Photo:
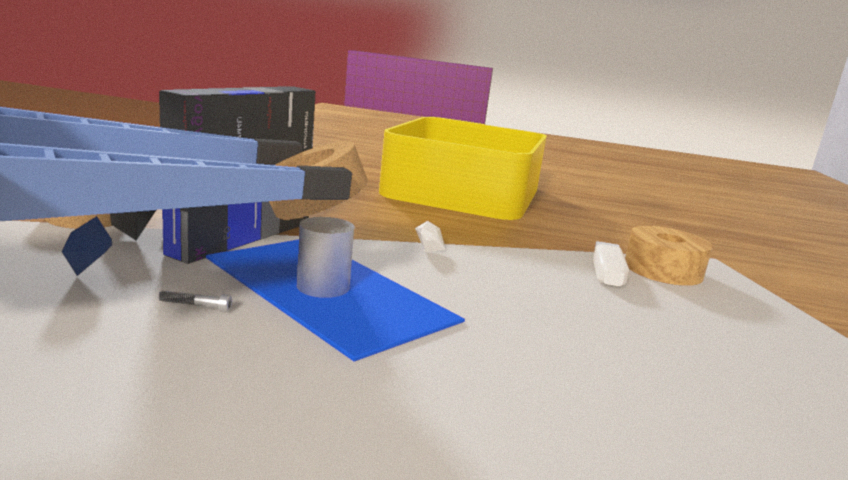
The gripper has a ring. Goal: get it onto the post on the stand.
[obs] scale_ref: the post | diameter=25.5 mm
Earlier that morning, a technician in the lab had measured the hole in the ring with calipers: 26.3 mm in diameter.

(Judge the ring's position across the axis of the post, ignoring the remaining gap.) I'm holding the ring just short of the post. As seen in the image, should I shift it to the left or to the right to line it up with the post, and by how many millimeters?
To the right, 3.2 mm

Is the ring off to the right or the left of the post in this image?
The left

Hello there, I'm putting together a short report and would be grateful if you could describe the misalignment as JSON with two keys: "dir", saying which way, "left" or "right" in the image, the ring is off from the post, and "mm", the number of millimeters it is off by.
{"dir": "left", "mm": 3.2}

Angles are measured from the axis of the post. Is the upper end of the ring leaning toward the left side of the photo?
Yes

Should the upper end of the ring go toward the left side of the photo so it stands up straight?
No

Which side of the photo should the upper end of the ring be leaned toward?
The right.

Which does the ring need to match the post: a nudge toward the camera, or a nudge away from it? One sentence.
It needs a nudge away from the camera.

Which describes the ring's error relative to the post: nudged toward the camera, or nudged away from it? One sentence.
It's nudged toward the camera.
